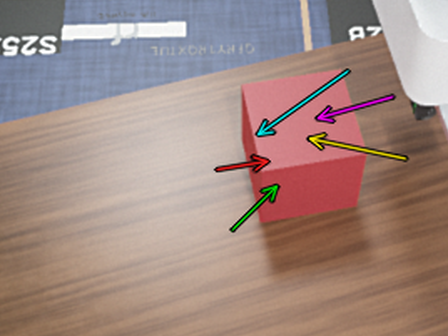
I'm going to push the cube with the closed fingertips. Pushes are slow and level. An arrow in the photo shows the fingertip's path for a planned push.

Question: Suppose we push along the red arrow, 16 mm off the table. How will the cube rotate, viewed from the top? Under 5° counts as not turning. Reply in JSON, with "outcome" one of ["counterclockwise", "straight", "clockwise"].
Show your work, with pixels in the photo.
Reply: The push goes from (216, 169) to (267, 161).
In the photo, it goes mostly right.
The center of mass is at (300, 146). Projected to the push's height, it's at (299, 156).
The push's line passes through the center of mass.
Pushing right, through the center of mass, slides it with almost no turn.
Answer: {"outcome": "straight"}
